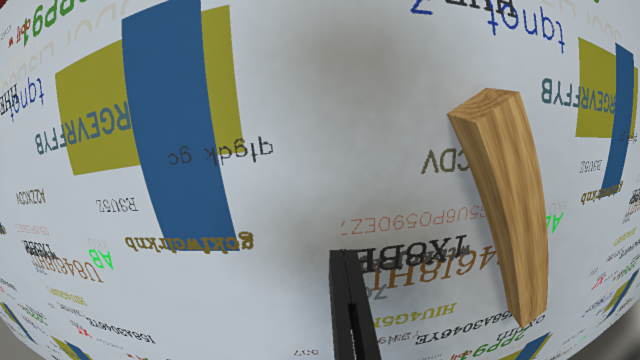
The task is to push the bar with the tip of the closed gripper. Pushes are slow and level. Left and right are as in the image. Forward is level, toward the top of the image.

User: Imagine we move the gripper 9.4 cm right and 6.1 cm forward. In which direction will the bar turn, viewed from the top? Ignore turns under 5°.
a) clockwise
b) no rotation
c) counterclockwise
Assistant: a
